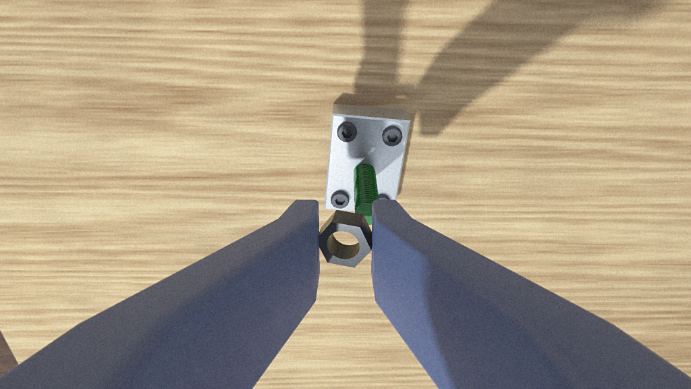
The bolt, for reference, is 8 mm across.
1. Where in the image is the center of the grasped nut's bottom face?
(347, 231)
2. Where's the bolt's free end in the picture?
(367, 214)
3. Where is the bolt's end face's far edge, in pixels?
(368, 225)
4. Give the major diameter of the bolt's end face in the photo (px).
26 px
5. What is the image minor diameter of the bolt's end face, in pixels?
22 px
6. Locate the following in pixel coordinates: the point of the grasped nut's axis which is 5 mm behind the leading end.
(344, 241)
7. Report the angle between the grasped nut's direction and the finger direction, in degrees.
17°
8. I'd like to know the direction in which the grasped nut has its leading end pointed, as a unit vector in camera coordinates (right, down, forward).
[0.18, -0.45, 0.88]
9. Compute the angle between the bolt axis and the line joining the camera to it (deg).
32°
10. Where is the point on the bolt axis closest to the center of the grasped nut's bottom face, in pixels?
(369, 237)
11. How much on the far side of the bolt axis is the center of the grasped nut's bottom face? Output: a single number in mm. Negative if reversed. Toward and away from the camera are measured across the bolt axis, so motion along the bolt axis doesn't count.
-2
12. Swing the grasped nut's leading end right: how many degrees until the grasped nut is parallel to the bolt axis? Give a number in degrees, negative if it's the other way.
-10
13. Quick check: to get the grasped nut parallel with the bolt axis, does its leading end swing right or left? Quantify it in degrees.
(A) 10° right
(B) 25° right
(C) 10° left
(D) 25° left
C
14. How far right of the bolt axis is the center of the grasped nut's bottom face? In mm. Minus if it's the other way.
-6
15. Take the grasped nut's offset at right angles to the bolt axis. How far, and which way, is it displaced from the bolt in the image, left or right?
6 mm left
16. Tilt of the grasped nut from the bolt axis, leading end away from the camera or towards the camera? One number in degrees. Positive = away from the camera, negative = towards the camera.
3
